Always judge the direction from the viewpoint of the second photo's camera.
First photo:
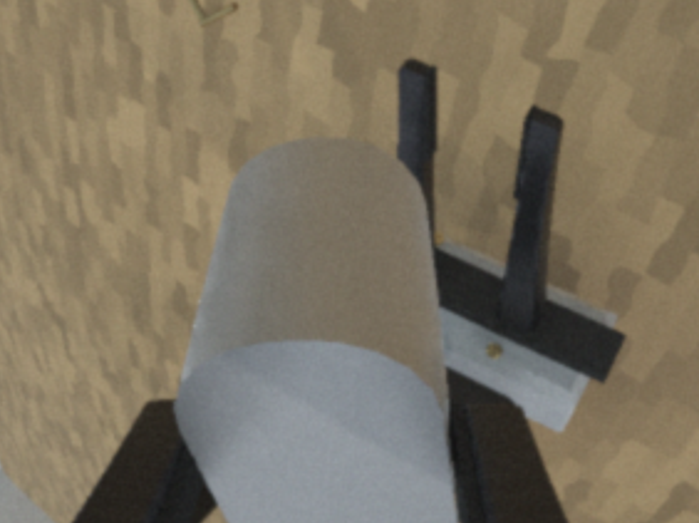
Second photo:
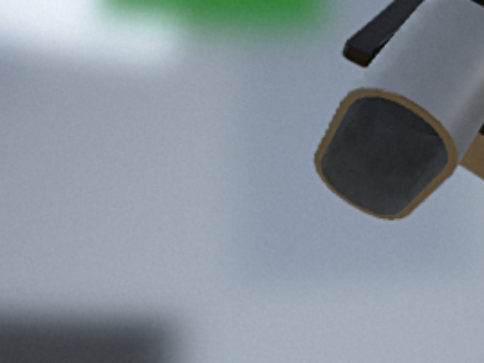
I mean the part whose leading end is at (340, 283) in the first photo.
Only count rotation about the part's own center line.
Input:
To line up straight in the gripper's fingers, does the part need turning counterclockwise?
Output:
yes
